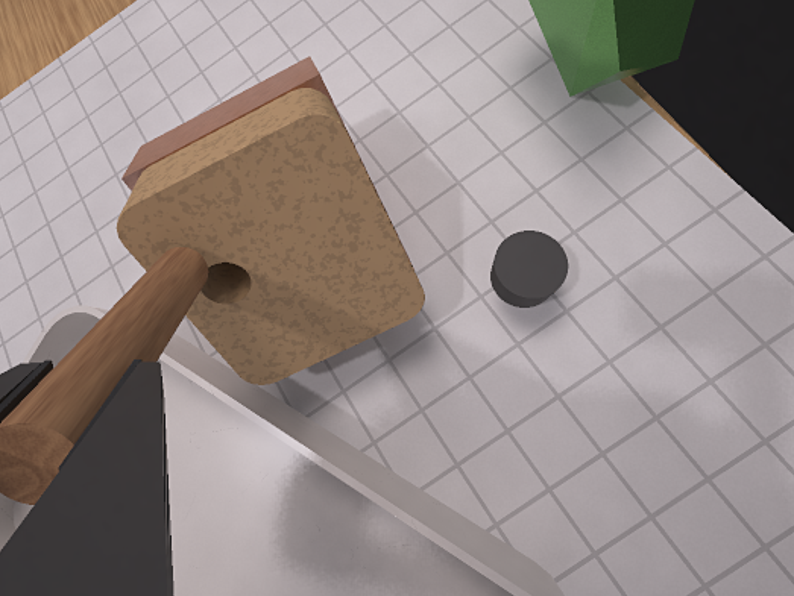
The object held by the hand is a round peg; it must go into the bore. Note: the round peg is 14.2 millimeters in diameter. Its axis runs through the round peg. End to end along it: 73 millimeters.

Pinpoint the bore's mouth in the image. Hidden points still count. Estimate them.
(225, 283)

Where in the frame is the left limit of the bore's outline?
(199, 280)

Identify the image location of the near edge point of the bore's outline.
(229, 262)

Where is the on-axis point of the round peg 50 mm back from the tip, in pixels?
(105, 370)

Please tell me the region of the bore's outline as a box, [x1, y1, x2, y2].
[199, 262, 251, 303]

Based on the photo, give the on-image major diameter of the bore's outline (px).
52 px

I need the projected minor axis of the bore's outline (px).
41 px

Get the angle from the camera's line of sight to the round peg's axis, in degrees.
27.1°

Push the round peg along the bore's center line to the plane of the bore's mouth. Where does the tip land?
(185, 262)

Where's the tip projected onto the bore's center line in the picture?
(224, 291)

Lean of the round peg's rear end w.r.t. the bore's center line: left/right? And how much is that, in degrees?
Left, 10.3°

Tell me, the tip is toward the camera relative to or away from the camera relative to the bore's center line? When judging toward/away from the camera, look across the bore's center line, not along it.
Toward

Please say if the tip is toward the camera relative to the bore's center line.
Yes

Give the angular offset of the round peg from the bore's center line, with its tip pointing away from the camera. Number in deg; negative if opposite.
10.5

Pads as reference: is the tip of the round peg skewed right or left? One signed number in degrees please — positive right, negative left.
0.0

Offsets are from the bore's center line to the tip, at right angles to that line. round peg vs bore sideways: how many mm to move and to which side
12 mm, right

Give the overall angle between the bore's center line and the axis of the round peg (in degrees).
14.7°
